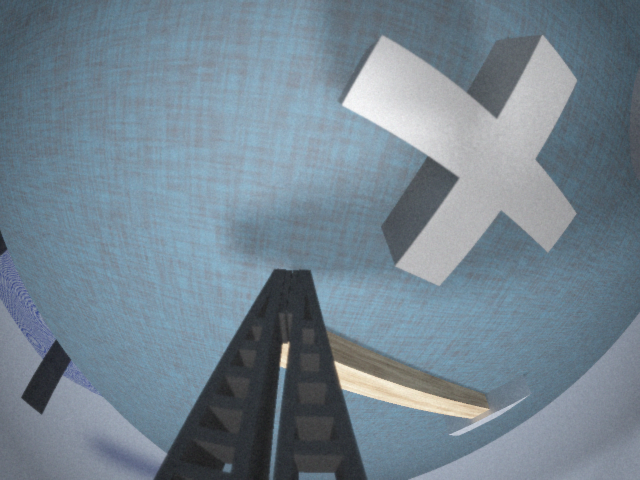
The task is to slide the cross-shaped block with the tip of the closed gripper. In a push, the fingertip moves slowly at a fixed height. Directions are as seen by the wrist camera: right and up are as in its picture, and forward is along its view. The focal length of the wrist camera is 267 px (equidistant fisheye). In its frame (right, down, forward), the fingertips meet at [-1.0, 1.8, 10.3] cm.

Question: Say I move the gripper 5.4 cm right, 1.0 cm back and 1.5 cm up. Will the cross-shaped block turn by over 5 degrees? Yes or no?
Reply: Yes

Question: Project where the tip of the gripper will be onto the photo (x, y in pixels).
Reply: [437, 247]

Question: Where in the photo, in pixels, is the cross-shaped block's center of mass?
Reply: [479, 155]

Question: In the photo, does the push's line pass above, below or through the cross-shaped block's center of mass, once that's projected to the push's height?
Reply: Below it

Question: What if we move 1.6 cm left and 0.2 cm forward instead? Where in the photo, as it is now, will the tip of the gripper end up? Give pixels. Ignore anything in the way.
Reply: [255, 283]

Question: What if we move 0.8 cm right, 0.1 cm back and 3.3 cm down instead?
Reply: [313, 363]
